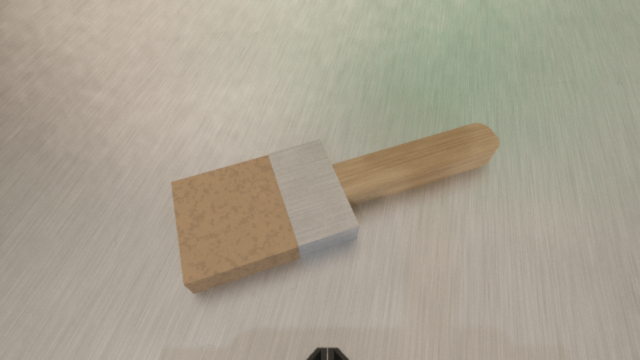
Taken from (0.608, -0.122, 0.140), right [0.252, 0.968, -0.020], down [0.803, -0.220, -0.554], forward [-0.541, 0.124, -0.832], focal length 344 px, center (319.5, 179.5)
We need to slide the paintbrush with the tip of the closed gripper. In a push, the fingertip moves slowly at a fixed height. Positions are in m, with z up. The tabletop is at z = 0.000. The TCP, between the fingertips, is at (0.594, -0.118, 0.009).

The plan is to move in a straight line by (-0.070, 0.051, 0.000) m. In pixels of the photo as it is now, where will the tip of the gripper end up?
(393, 164)

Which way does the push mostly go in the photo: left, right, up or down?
up

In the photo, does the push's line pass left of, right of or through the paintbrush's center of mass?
Right of it

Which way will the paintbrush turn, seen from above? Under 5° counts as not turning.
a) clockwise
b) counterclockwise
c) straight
b
